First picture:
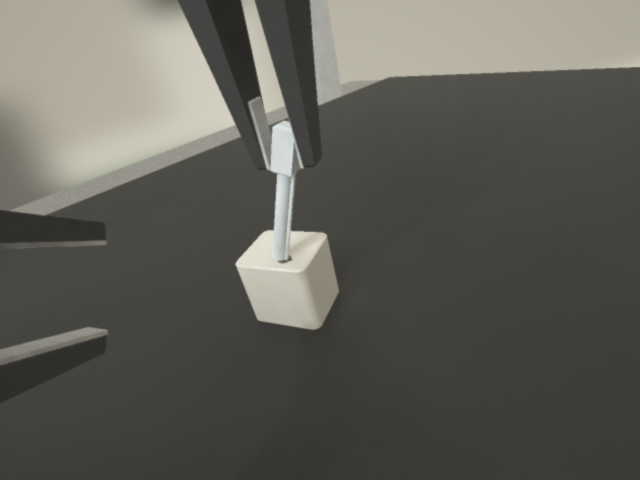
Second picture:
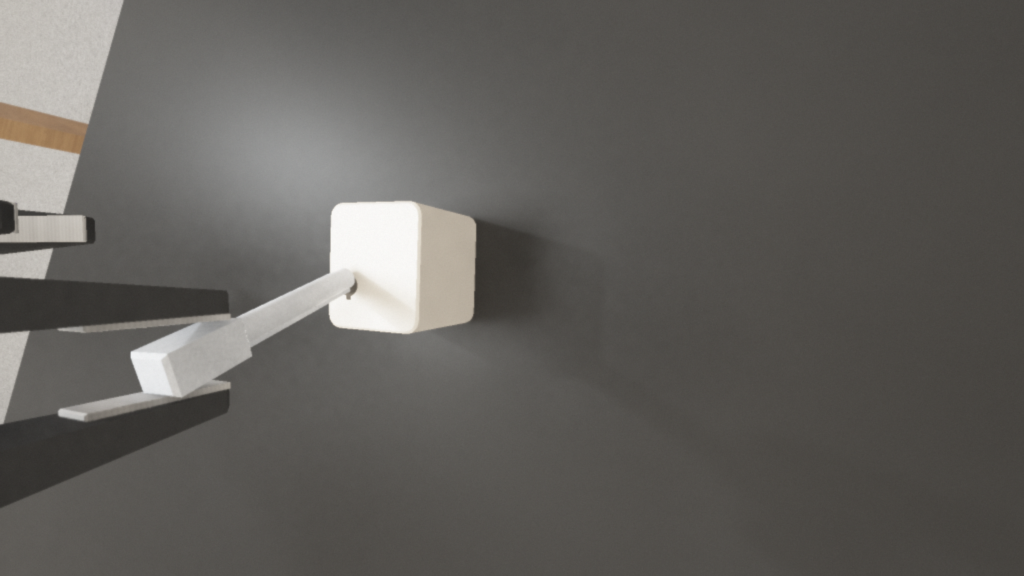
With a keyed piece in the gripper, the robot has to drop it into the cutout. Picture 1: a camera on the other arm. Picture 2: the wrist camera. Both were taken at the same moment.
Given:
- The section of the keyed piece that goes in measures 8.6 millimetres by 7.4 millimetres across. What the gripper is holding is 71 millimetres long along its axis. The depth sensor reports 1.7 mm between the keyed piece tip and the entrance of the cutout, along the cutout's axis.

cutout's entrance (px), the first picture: (284, 259)
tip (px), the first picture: (279, 256)
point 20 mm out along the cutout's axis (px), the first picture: (274, 227)
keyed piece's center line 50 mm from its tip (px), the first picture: (285, 169)
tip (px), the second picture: (345, 277)
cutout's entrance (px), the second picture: (348, 285)
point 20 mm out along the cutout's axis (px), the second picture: (304, 286)
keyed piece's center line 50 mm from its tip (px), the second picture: (229, 337)
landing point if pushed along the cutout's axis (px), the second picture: (348, 277)
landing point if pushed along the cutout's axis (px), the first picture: (280, 258)

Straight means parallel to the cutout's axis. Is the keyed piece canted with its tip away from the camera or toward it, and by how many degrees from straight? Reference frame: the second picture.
Tip away from the camera, 5°

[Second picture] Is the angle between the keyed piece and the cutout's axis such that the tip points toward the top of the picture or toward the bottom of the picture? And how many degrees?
up, 17°

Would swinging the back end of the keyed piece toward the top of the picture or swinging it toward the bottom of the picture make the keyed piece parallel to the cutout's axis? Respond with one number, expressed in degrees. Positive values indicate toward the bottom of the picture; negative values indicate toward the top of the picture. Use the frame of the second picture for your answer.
-17

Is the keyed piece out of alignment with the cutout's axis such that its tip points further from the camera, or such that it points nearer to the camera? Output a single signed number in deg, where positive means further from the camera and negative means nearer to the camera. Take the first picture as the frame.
6

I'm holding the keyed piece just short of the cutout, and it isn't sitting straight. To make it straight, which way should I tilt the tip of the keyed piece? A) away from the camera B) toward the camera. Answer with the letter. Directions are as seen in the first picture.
B

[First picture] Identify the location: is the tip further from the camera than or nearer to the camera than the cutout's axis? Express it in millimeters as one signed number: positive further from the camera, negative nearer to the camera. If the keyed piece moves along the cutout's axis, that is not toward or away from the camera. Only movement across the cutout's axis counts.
1.5

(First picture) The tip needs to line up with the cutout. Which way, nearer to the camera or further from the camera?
nearer
